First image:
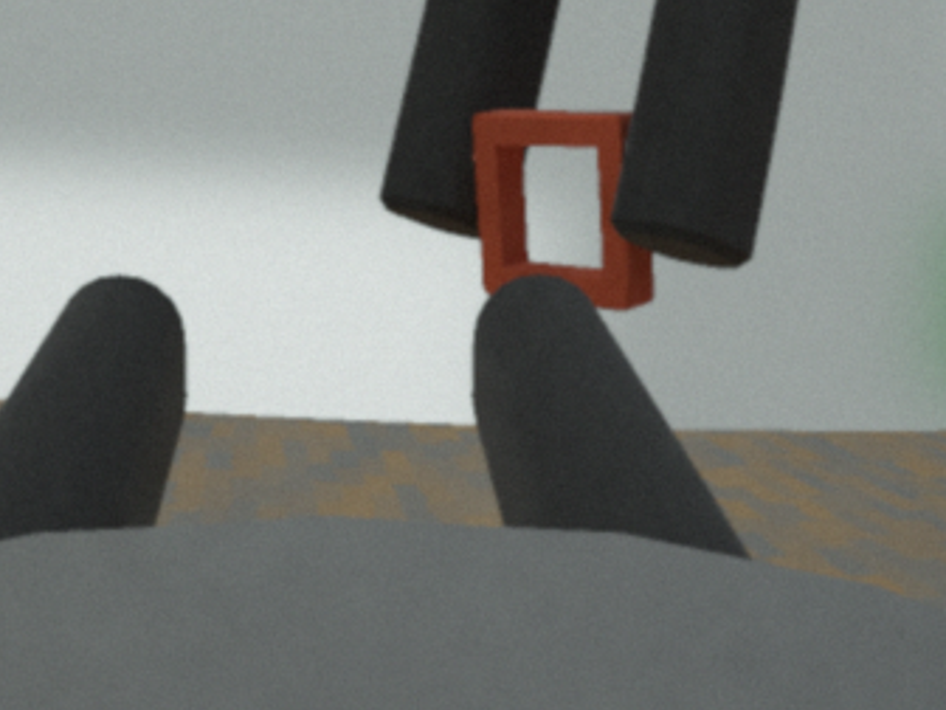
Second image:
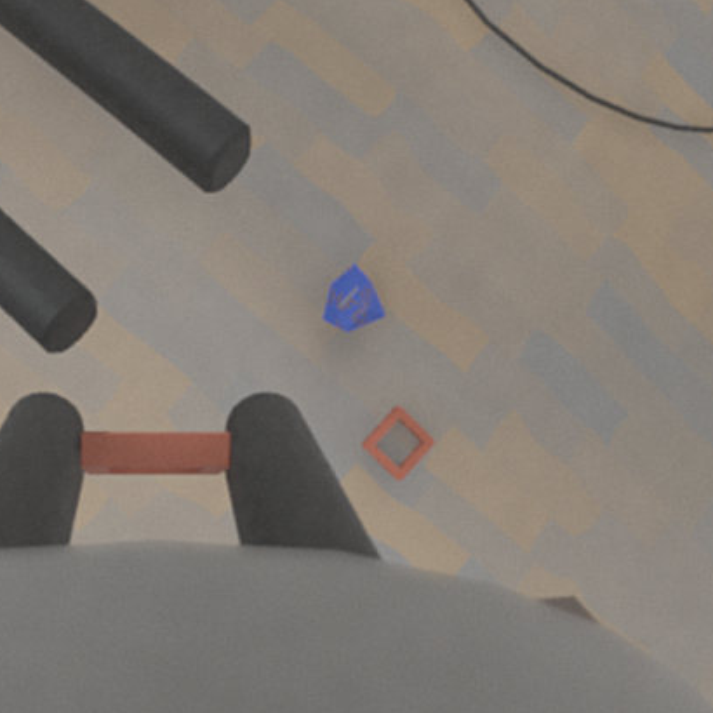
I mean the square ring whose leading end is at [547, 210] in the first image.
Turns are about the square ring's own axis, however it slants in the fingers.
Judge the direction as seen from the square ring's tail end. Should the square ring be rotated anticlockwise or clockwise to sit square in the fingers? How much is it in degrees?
Anticlockwise, 1.1°
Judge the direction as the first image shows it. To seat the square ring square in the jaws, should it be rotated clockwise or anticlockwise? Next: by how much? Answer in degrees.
Clockwise, 1.1°
